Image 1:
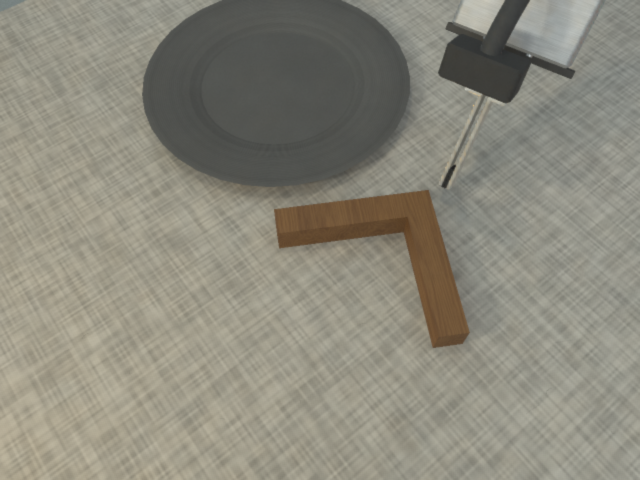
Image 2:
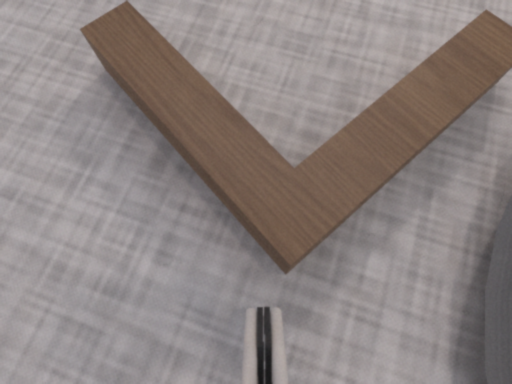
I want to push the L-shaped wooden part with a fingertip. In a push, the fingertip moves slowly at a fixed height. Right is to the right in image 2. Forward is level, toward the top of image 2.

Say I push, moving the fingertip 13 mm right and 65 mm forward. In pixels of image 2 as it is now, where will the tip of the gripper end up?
(296, 146)

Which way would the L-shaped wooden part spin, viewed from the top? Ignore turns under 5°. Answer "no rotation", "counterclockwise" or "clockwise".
counterclockwise

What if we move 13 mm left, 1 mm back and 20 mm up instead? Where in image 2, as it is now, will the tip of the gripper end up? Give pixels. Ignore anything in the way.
(214, 337)
